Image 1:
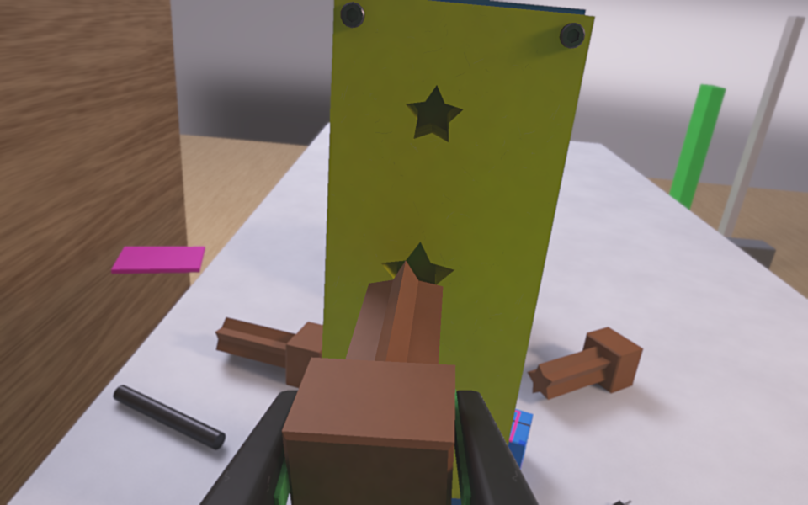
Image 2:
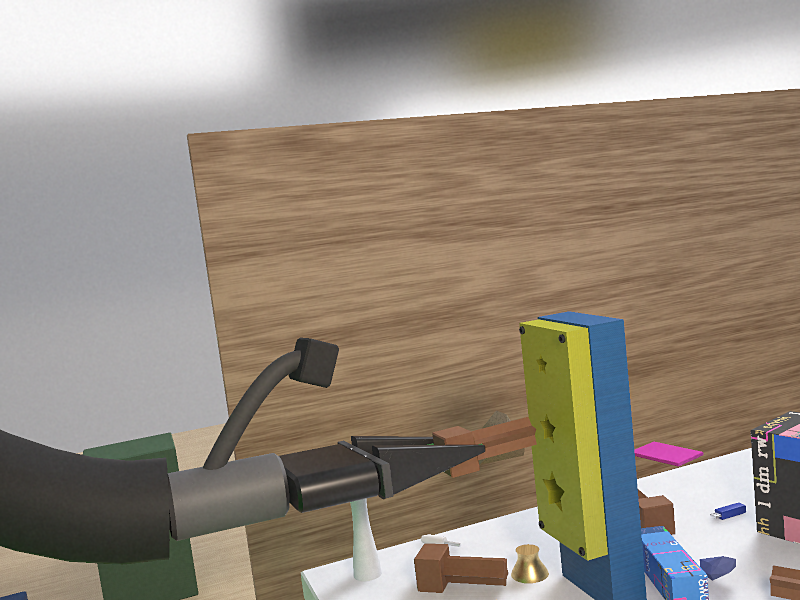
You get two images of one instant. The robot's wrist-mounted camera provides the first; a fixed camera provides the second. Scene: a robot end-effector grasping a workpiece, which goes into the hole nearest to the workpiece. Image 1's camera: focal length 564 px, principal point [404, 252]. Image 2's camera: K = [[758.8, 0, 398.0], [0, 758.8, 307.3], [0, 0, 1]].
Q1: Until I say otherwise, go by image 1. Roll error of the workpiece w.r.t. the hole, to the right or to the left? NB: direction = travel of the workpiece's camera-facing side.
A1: Left
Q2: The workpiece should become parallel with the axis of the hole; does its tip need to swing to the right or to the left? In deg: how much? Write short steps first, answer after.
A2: Tip at [405, 295]
50 mm back along its center line: [386, 403]
If it were straight, that would be at [397, 396]
The difference has a component of 11.0 px to the left
At about 4.36 px/mm, that's 11.0 / 4.36 = 2.5 mm
Its back end leans asin(2.5 / 50) = 3° that way, so its tip points to the right
Answer: 3° left
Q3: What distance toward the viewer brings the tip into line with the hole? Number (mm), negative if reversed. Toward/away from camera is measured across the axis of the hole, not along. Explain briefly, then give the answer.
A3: Image 1: tip at [405, 295], hole at [416, 277]
Image 2: tip at [530, 431], hole at [547, 428]
Let g be the gap along the axis, d the offset away from image 1's camera, and s the offset to the right in image 1
s ≈ -3.1 mm
In image 1 it looks 5.7 mm out along the axis: 0.43 g + 0.9 d + 0.02 s = 5.7
In image 2 it looks 13.7 mm out along the axis: 0.88 g + 0.14 d - 0.45 s = 13.7
Solving: g = 14.0 mm, d = -0.3 mm
Answer: -0.3
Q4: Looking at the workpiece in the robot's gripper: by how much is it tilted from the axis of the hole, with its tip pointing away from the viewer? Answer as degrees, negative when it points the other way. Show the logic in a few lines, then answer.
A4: If it were straight, the workpiece would be seen about 28° from end-on
It's seen about 30° from end-on
Its back end leans 30 - 28 = 2° away from the viewer, so its tip points toward the viewer
Answer: -2
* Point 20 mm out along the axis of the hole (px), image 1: [415, 306]
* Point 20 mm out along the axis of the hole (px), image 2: [526, 433]
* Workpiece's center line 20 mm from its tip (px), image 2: [508, 437]
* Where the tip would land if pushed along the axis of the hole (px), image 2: [545, 427]
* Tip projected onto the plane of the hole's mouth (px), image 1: [407, 276]
